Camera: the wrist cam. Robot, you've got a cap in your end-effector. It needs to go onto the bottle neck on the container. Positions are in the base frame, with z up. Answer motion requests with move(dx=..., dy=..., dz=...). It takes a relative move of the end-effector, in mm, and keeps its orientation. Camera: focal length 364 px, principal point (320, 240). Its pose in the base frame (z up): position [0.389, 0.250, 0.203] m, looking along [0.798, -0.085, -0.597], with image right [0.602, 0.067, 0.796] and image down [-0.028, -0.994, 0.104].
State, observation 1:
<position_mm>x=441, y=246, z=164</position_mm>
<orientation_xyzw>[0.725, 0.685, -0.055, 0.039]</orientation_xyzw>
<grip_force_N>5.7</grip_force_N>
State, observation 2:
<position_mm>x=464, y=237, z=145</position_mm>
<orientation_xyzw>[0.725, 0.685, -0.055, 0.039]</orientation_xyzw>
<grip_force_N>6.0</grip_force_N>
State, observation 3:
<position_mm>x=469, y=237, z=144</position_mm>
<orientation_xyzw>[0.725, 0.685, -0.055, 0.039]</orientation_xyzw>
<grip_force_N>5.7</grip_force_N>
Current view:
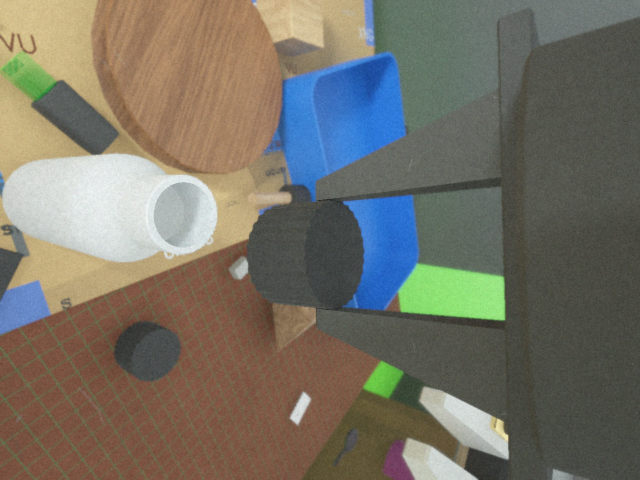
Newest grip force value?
5.7 N

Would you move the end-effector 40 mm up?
move(dx=0, dy=0, dz=40)
